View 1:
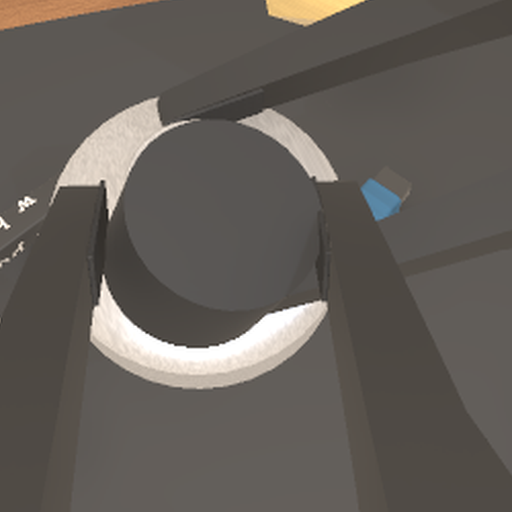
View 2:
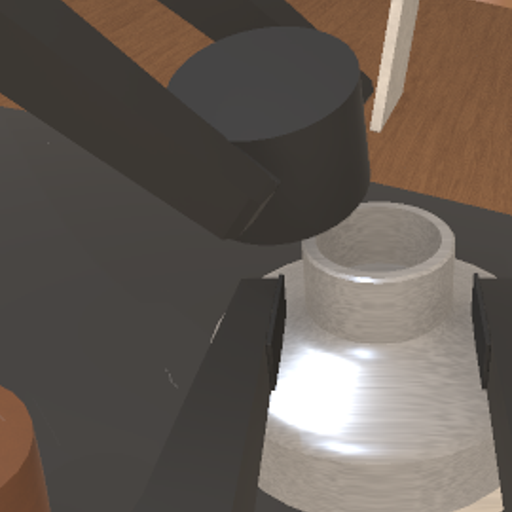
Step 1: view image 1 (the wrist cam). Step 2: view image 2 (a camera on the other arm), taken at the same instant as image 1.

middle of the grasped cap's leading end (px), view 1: (190, 261)
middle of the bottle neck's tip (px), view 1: (194, 181)
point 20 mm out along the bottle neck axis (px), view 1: (192, 133)
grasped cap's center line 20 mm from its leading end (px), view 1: (222, 217)
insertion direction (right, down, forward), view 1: [-0.03, 0.34, 0.94]
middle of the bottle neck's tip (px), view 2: (378, 237)
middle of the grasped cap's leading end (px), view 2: (282, 181)
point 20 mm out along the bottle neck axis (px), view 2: (378, 131)
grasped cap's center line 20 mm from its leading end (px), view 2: (263, 91)
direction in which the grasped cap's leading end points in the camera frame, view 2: [0.06, 0.62, 0.79]
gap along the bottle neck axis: 7.5 mm
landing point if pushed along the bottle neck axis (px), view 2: (284, 218)
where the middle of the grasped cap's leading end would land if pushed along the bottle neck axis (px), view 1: (192, 274)
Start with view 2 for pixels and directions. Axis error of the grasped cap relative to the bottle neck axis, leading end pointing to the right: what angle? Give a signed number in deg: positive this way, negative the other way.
5
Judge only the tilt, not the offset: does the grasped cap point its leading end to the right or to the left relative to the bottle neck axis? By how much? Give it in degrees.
right, 5°
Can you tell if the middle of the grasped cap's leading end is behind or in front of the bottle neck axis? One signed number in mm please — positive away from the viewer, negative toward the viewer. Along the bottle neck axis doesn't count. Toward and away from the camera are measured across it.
8.0
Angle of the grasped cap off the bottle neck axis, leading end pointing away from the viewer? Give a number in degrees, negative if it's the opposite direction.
15
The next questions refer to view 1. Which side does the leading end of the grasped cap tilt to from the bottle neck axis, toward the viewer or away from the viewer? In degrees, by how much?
0°
